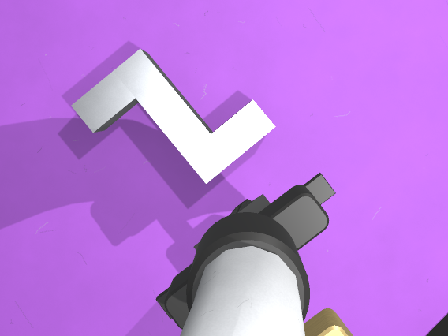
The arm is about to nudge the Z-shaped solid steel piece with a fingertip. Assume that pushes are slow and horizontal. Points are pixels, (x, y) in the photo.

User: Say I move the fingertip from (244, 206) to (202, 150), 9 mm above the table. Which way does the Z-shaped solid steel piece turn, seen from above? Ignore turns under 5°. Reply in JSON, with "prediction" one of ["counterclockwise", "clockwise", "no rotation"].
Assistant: {"prediction": "no rotation"}

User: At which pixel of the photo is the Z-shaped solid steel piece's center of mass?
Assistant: (175, 115)

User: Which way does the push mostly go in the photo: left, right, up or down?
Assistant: up
